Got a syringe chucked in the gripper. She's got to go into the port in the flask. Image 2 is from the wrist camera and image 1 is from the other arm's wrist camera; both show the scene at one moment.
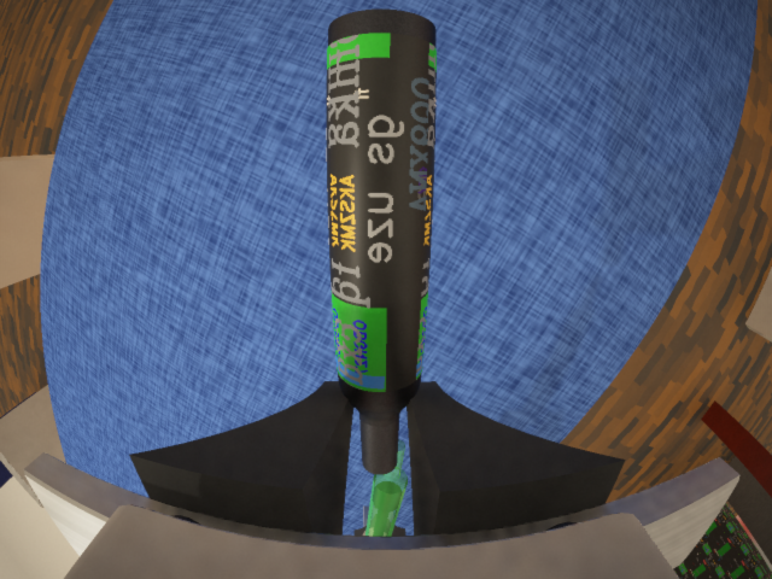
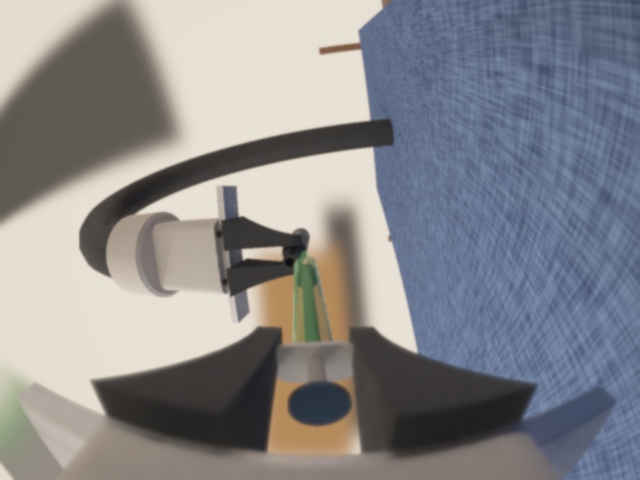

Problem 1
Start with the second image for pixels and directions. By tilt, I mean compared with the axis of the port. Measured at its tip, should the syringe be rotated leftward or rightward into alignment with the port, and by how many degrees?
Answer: Rightward, 5°
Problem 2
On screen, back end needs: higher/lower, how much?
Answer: Higher, 5°
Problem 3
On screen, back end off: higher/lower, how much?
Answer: Lower, 5°
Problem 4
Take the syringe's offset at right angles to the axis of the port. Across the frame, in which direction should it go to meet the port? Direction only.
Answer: left
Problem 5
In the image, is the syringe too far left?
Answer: No
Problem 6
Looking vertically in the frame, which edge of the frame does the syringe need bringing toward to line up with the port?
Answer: The bottom edge
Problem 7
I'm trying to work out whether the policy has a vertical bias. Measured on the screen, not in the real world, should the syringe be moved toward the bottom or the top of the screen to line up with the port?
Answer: Bottom
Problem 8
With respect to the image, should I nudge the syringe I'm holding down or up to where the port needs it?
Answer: down
